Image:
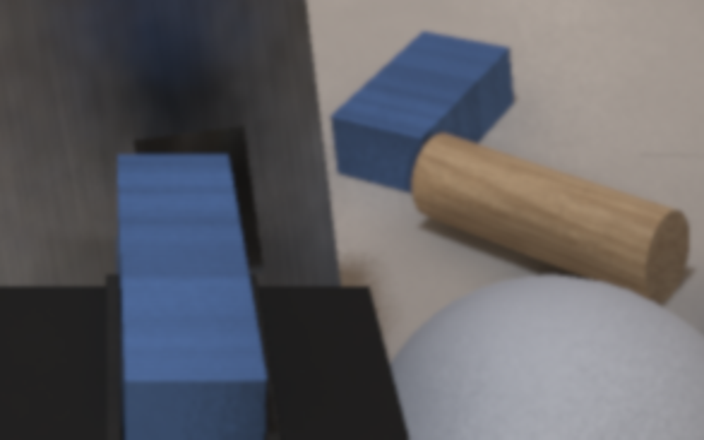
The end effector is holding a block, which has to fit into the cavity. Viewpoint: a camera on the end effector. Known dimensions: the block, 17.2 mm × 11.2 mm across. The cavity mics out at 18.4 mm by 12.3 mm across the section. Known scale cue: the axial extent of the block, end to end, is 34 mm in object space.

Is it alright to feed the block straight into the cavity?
No. Twist the block 8 deg anticlockwise, as seen from its tail end. Shift the block 0.32 cm to the right and 0.49 cm away from the viewer. Then guide it straight in.

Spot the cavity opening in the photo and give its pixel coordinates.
[199, 207]

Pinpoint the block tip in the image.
[171, 230]

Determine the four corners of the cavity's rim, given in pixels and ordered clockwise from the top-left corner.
[133, 140], [244, 125], [264, 273], [156, 286]

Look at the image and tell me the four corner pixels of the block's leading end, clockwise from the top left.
[117, 154], [227, 153], [224, 304], [116, 304]

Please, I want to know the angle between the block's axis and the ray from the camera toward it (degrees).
33

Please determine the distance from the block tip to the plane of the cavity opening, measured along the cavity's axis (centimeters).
1.17

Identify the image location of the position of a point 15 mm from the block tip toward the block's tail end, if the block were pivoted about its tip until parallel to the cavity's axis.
[177, 322]

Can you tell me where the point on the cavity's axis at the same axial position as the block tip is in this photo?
[206, 270]

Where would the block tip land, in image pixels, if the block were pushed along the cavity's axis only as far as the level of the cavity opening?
[167, 169]
